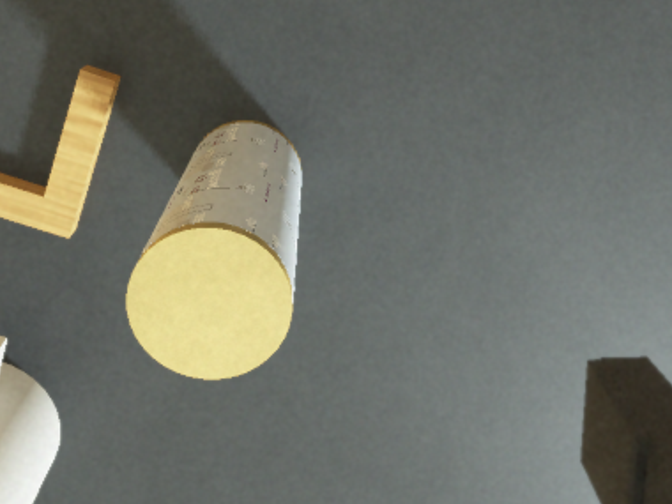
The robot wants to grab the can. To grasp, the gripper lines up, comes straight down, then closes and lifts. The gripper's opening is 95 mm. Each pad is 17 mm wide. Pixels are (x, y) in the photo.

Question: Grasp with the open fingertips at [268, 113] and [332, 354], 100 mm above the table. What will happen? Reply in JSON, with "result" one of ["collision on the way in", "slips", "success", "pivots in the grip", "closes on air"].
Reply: {"result": "slips"}
